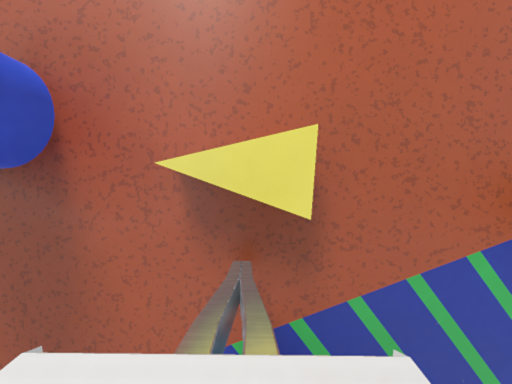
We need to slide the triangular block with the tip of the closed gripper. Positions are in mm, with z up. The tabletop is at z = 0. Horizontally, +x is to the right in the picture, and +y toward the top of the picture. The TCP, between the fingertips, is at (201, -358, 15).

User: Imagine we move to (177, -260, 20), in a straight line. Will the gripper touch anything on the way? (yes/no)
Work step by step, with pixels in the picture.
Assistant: Path of the gripper's tip: (242, 272) to (201, 125)
Height above the table: 15 mm to 20 mm
After 52 mm, a finger hits the triangular block at (230, 187).
Answer: yes

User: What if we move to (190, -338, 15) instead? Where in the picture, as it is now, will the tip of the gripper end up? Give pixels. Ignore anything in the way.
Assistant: (225, 243)

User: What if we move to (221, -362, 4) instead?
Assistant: (269, 270)
